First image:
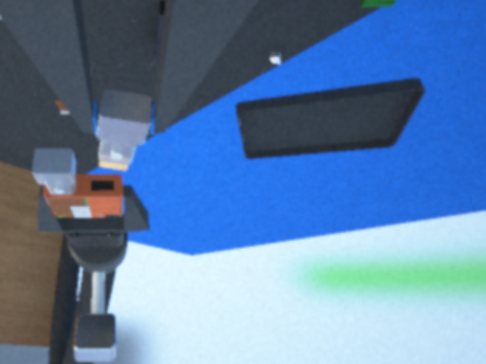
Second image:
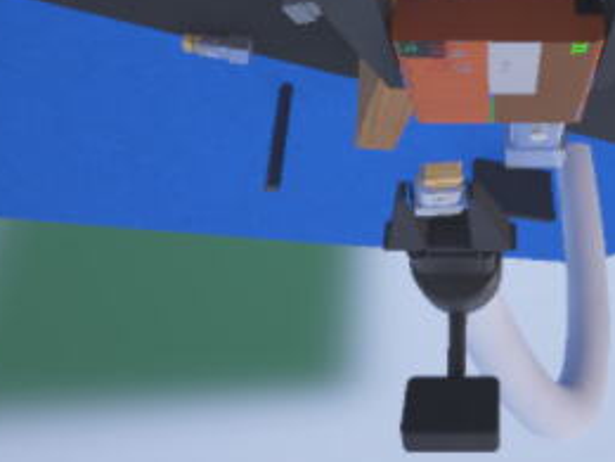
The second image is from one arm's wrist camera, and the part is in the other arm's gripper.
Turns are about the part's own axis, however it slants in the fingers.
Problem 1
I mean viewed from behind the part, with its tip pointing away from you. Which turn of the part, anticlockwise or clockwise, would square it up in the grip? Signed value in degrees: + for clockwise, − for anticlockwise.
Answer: -6
